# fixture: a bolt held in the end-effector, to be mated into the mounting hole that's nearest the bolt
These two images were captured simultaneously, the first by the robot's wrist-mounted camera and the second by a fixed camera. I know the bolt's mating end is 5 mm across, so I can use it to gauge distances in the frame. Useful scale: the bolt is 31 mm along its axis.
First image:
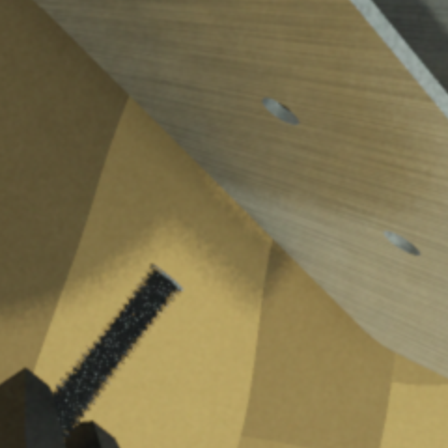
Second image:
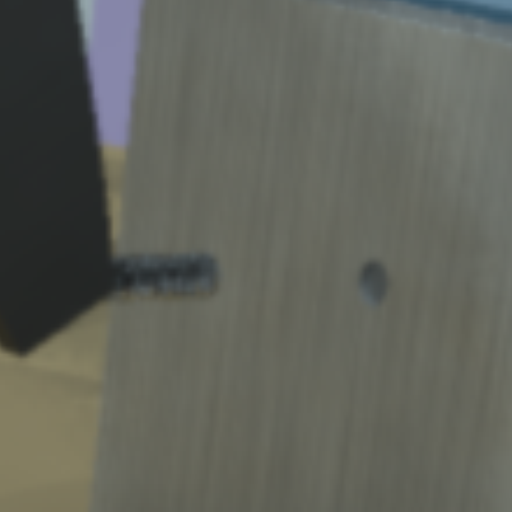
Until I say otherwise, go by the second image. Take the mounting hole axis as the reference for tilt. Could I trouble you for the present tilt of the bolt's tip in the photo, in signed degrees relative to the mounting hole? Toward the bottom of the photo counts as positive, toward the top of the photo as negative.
-3°

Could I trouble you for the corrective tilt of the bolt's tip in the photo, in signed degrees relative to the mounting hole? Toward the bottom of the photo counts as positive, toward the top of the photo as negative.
+3°
